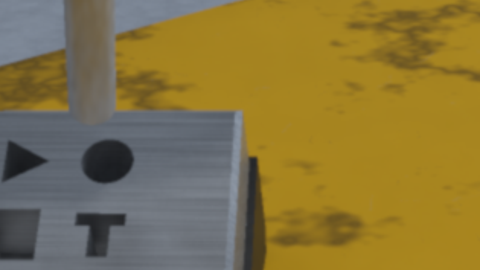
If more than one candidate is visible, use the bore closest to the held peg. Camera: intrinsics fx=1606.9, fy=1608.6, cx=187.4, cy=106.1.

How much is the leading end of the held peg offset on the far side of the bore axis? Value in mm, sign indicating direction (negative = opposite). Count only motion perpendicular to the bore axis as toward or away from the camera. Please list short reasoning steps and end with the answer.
Tip at [92, 109], bore at [107, 161]
Gap along the axis ≈ 29.9 mm
Pushed straight in, it lands at [108, 173]
Its miss has a component of 11.8 px towards the camera
Scale that way ≈ 2.98 px/mm
Offset = 11.8 / 2.98 = 4.0 mm
Final answer: -4.0
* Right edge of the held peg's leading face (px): [109, 106]
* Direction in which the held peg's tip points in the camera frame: [-0.03, 0.60, 0.80]
